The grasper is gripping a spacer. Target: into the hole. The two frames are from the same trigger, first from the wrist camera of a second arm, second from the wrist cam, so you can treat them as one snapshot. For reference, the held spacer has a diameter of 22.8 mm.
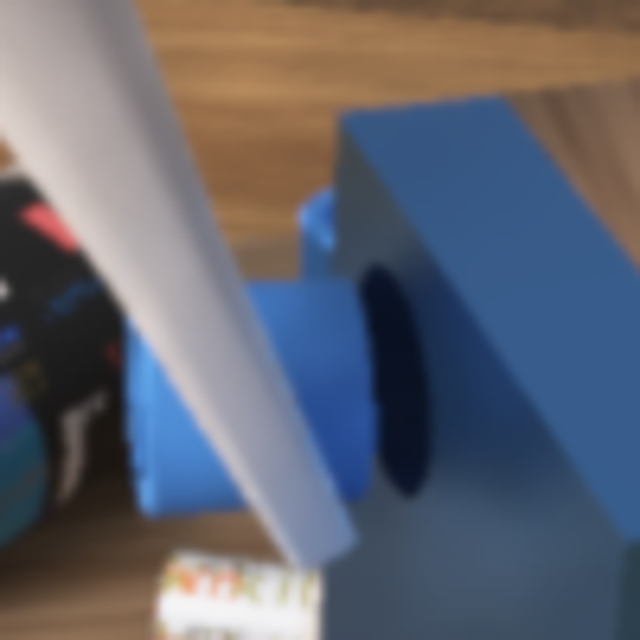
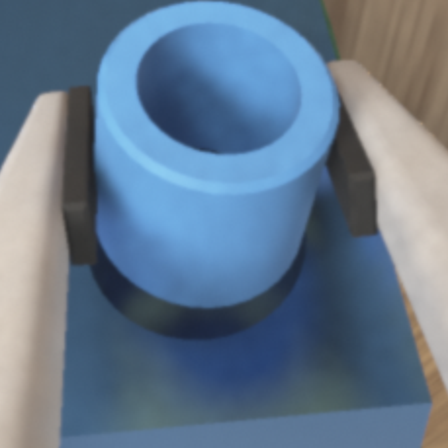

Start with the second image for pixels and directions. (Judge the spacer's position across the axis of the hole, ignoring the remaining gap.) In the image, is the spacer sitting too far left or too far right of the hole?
Right
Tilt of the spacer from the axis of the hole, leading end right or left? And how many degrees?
left, 8°
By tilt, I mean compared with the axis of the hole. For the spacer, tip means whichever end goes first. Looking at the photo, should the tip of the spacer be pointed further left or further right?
It should be pointed further right.
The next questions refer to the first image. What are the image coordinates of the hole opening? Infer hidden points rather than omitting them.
[391, 381]
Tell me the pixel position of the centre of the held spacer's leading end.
[352, 388]
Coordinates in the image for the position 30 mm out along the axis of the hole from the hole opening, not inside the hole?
[100, 426]
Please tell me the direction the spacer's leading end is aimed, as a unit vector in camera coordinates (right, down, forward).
[0.96, -0.06, 0.26]
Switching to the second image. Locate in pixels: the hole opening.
[194, 232]
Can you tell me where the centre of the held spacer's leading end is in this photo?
[197, 207]
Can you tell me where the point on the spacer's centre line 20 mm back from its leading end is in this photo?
[216, 95]
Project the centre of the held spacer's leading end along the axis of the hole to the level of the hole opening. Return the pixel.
[199, 226]
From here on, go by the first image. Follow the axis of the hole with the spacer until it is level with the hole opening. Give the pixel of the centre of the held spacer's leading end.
[389, 383]
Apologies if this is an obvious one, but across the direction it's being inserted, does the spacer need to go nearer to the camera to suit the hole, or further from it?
nearer
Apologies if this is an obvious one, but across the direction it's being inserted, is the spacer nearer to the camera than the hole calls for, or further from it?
further
